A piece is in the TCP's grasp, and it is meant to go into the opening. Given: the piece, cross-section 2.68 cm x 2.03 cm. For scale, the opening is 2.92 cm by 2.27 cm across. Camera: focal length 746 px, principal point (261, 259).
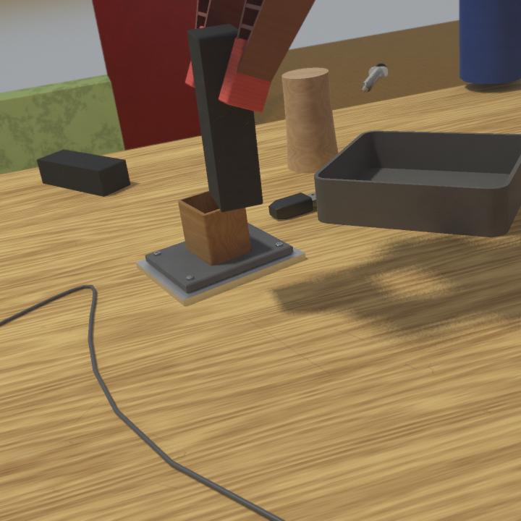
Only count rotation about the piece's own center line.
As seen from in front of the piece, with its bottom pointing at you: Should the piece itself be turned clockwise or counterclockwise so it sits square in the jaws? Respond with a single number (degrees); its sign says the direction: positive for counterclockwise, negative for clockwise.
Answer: -11

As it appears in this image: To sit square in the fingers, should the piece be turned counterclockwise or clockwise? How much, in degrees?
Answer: counterclockwise, 11°
